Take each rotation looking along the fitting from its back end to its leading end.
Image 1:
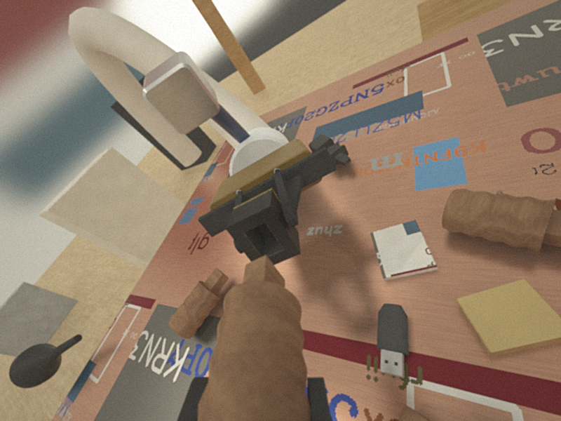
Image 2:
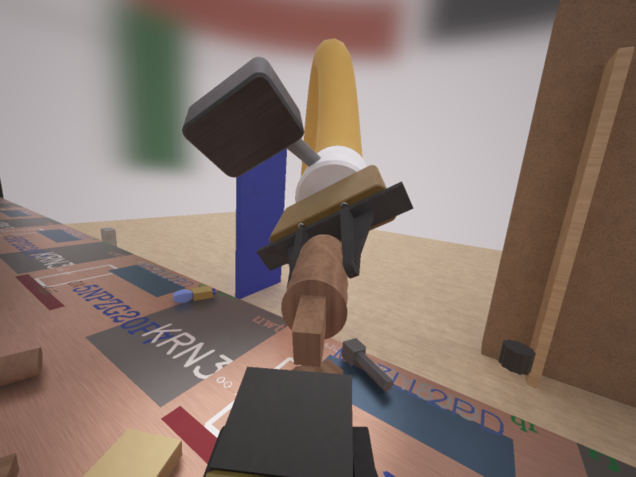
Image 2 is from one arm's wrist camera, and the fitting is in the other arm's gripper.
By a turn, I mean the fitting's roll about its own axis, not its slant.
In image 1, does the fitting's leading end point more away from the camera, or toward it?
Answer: Away

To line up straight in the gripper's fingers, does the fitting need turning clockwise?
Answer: Yes
